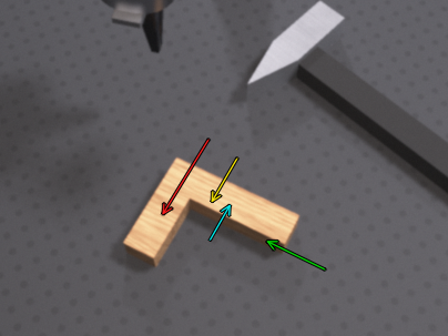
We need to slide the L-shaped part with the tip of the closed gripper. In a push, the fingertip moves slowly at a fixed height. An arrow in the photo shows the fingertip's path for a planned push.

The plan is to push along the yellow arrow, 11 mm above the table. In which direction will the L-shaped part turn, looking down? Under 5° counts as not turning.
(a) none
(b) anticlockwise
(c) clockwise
a

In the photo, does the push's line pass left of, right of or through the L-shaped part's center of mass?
Through it

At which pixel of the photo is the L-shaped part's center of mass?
(205, 211)

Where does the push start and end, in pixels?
From (237, 158) to (212, 201)
